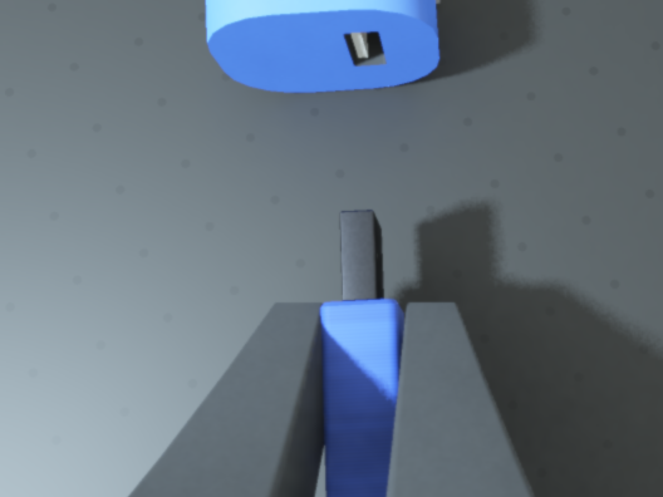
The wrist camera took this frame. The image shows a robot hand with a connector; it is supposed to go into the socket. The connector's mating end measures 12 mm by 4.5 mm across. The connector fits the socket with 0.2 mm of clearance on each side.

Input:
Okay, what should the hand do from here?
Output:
Shift the connector 1.9 mm to the right and 2.0 mm further from the camera. Then guide it straight in.

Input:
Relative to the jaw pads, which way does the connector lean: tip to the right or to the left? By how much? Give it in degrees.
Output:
Left, 3 degrees

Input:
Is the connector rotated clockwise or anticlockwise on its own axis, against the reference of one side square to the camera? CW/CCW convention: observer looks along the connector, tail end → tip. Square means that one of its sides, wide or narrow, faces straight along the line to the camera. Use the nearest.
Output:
Anticlockwise

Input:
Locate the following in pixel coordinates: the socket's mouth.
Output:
(365, 49)

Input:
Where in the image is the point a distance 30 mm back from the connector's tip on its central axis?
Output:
(368, 442)

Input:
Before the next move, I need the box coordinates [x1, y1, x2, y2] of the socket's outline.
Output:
[342, 31, 387, 66]

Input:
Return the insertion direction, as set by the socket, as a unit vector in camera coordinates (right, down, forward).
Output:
[-0.07, -0.99, 0.14]

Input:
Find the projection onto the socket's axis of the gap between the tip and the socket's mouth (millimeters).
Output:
25.2 mm

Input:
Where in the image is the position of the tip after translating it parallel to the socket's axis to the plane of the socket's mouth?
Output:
(352, 44)

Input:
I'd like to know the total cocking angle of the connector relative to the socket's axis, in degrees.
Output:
1 degree
